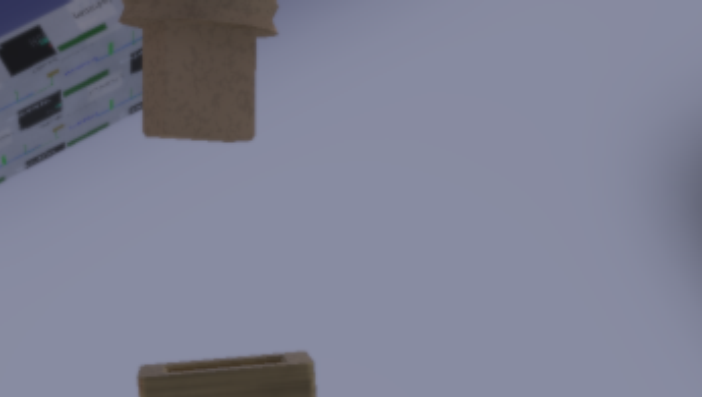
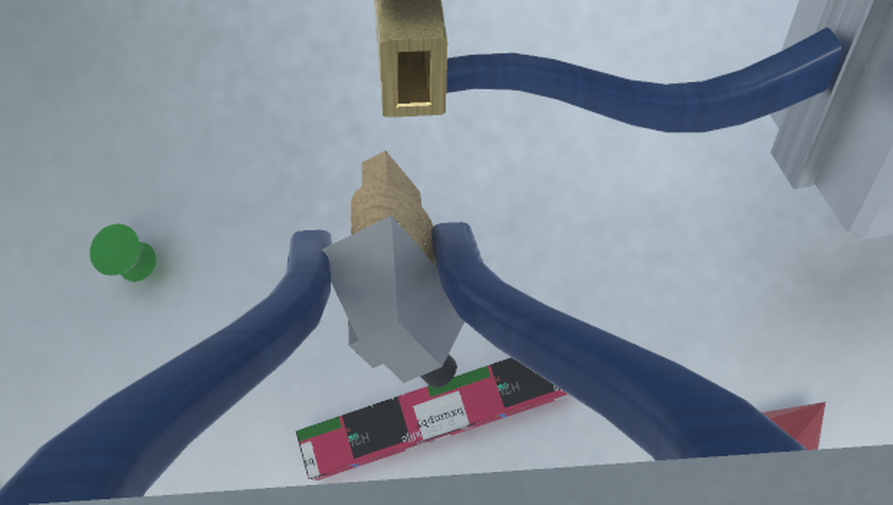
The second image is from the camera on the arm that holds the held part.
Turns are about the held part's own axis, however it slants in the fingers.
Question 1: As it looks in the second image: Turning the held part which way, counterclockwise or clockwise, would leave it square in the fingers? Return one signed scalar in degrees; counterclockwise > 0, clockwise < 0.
-31
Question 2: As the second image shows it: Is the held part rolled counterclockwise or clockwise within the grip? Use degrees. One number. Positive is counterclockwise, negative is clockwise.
+31
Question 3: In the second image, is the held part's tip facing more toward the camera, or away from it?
away
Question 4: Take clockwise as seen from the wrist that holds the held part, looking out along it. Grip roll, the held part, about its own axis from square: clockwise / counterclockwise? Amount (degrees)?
counterclockwise, 31°
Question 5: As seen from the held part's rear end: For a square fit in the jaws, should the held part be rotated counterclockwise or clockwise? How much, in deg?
clockwise, 31°
